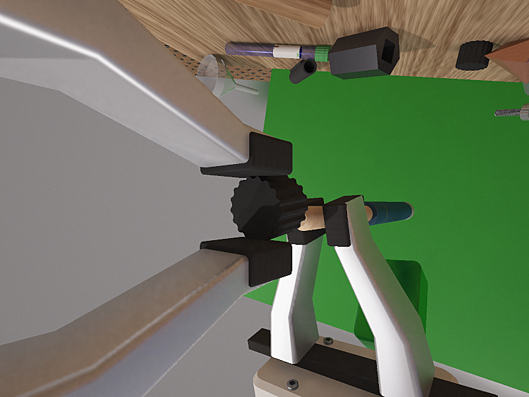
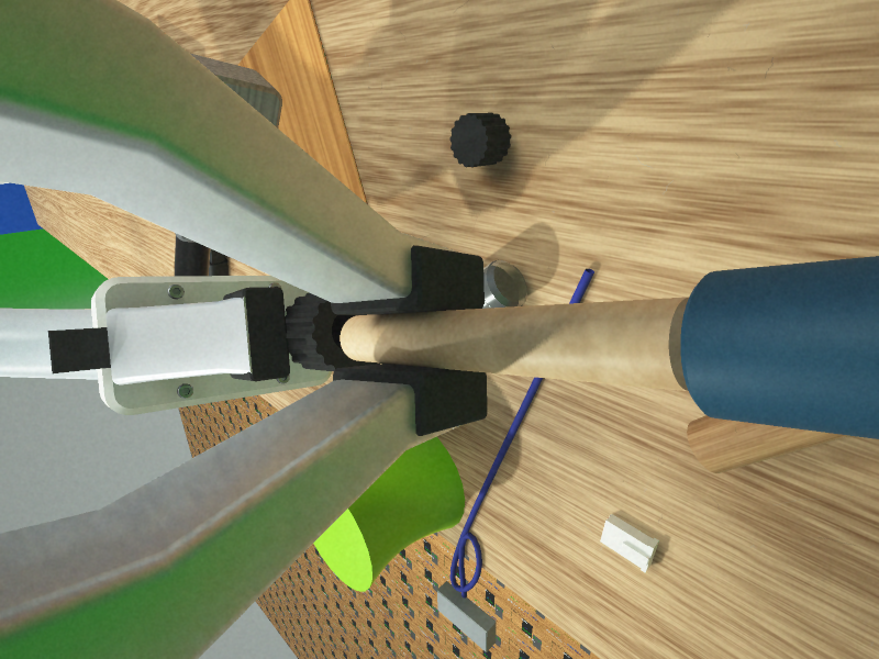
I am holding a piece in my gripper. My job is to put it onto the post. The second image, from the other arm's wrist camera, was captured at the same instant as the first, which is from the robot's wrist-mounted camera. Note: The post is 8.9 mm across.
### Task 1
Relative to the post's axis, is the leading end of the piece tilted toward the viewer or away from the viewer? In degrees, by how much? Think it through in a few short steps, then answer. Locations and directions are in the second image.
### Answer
Leading end at [349, 330]
10 mm back along its center line: [325, 331]
If it were straight, that would be at [329, 330]
The difference has a component of 4.4 px toward the viewer
At about 3.83 px/mm, that's 4.4 / 3.83 = 1.1 mm
Its rear end leans asin(1.1 / 10) = 6° that way, so its leading end points away from the viewer
So: Away, 6°
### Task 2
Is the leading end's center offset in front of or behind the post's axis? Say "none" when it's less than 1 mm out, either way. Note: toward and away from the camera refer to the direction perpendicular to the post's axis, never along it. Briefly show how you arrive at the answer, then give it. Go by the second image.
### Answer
The second image: leading end at [349, 330], post at [356, 338]
The first image: leading end at [282, 203], post at [300, 218]
Let g be the gap along the axis, d the offset away from the second image's camera, and s the offset downward in the second image
s ≈ -1.6 mm
In the second image it looks 1.6 mm out along the axis: 0.49 g - 0.87 d - 0.01 s = 1.6
In the first image it looks -5.3 mm across the axis (down is positive): -1.0 d - 0.02 s = -5.3
Solving: g = 12.7 mm, d = 5.3 mm
So: Behind
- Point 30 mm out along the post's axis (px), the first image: [243, 223]
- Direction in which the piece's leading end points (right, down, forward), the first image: [0.62, -0.10, 0.78]
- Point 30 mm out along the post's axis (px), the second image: [296, 337]
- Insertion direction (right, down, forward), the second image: [0.63, -0.01, -0.78]
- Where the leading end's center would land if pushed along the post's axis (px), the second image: [379, 330]
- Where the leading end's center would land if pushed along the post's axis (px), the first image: [302, 203]
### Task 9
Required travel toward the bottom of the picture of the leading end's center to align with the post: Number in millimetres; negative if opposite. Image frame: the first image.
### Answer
5.3
